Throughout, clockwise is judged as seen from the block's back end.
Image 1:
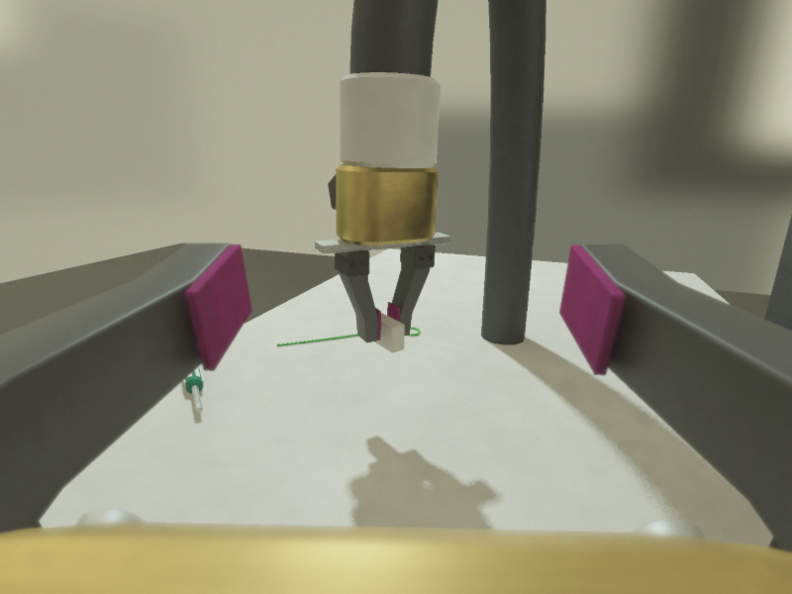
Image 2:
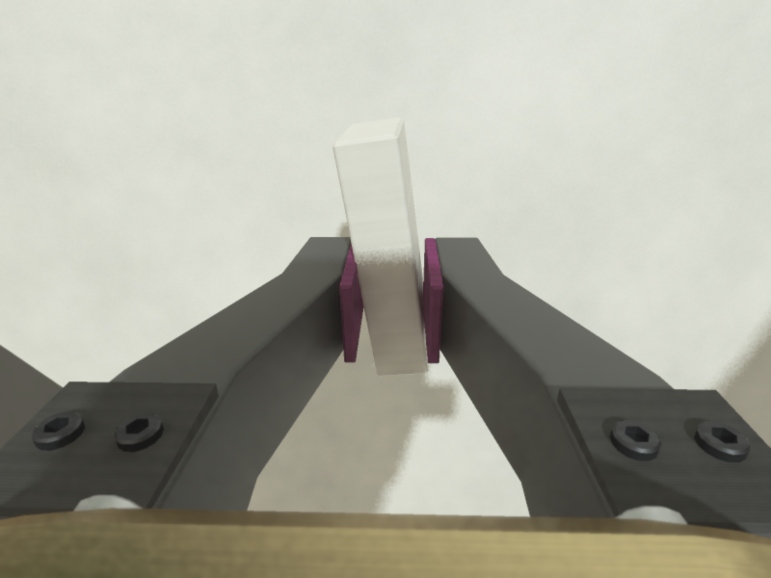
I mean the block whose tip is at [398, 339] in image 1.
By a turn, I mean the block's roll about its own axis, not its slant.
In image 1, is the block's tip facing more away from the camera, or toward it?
toward

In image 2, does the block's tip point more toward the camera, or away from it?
away

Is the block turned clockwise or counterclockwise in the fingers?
clockwise
